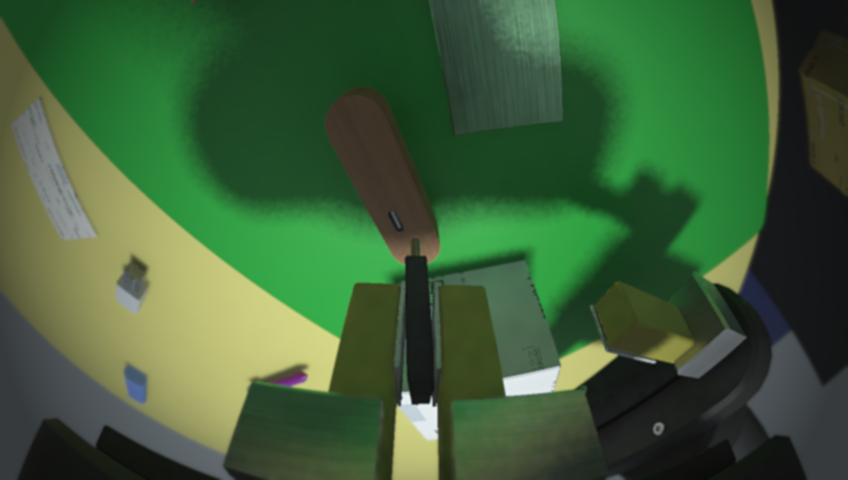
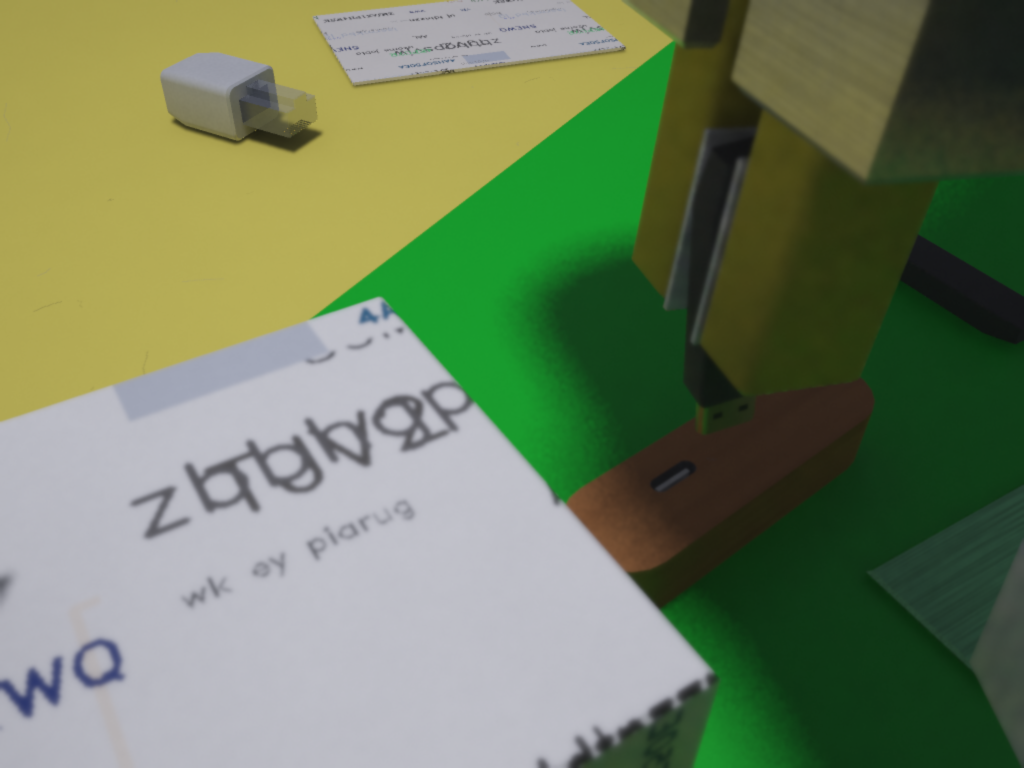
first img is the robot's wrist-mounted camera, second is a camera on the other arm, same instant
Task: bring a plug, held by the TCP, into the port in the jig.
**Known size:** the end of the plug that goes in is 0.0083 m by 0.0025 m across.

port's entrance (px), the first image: (395, 221)
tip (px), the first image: (414, 247)
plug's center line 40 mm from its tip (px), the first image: (420, 394)
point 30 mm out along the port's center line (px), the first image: (391, 293)
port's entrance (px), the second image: (673, 476)
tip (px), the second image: (724, 422)
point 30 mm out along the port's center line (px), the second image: (705, 312)
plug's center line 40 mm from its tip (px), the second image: (750, 159)
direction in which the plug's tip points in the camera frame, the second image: [0.09, 0.71, 0.70]
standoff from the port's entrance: 15.5 mm
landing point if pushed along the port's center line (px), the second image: (705, 500)
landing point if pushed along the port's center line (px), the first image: (414, 215)

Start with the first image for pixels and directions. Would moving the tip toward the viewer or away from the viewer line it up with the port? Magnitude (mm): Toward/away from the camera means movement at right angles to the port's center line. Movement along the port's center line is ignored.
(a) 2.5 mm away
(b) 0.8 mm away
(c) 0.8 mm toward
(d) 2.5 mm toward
a

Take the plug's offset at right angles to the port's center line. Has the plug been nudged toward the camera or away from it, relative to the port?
Toward it

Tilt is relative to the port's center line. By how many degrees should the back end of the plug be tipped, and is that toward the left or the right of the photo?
2°, toward the left.

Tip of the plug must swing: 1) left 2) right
2

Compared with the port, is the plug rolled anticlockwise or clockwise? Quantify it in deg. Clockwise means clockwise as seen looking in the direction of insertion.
clockwise, 21 deg

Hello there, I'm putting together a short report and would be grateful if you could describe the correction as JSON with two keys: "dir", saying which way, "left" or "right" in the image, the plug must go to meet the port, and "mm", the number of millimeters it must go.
{"dir": "left", "mm": 5.8}

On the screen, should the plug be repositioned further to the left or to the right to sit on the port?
It should be repositioned further to the left.

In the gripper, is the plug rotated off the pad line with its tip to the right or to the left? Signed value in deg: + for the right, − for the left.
-3

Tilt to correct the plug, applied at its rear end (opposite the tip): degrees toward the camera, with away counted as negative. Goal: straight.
7°

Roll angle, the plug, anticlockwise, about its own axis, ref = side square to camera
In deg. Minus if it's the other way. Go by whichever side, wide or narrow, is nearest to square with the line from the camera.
-2

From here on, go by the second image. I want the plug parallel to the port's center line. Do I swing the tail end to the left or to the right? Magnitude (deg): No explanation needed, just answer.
right, 5 deg

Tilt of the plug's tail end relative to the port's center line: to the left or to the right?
left
